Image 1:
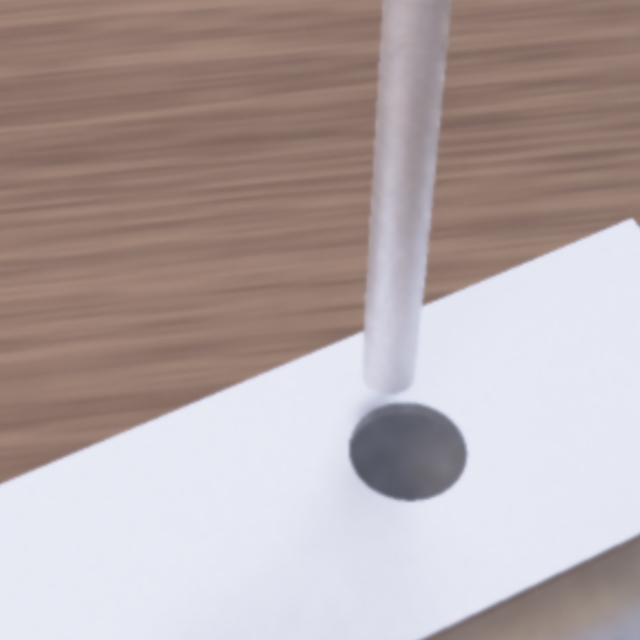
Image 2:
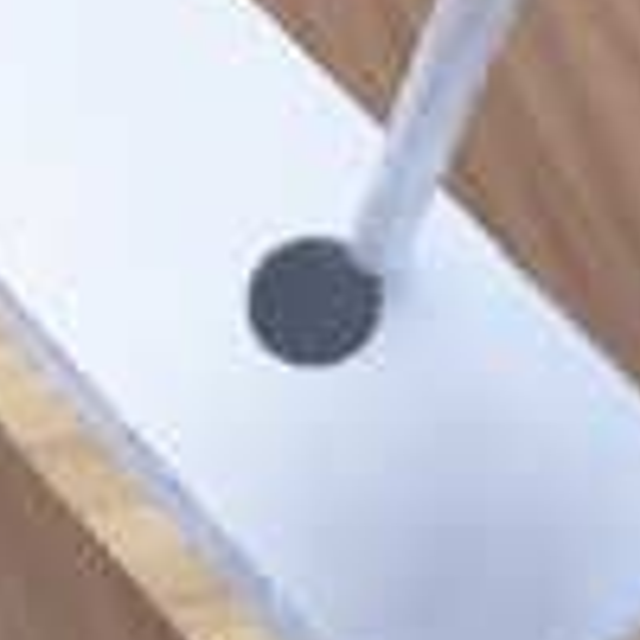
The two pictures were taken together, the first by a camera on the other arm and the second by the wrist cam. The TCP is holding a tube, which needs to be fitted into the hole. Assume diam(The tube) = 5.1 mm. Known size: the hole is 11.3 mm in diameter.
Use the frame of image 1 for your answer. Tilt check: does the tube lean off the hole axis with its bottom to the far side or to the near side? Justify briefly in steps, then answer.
Bottom at (388, 375)
30 mm back along its center line: (409, 98)
If it were straight, that would be at (419, 135)
The difference has a component of 39.4 px to the far side
At about 9.42 px/mm, that's 39.4 / 9.42 = 4.2 mm
Its top leans asin(4.2 / 30) = 8° that way, so its bottom points to the near side
So: Near side
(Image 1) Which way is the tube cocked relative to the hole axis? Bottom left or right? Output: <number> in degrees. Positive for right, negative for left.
2
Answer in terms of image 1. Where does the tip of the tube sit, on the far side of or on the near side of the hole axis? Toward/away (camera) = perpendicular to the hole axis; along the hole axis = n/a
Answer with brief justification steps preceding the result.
Image 1: bottom at (388, 375), hole at (408, 450)
Image 2: bottom at (377, 246), hole at (314, 300)
Let g be the gap along the axis, d the offset away from image 1's camera, and s the offset to the right in image 1
s ≈ -2.8 mm
In image 1 it looks 6.6 mm out along the axis: 0.57 g + 0.82 d + 0.01 s = 6.6
In image 2 it looks 5.3 mm across the axis (right is positive): 1.0 d + 0.05 s = 5.3
Solving: g = 3.8 mm, d = 5.4 mm
So: Far side
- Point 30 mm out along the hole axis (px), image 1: (443, 229)
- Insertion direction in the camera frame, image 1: [-0.02, 0.47, 0.88]
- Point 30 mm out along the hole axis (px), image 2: (308, 176)
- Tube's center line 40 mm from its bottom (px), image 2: (466, 28)
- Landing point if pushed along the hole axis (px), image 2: (377, 261)
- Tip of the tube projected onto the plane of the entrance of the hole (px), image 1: (385, 399)
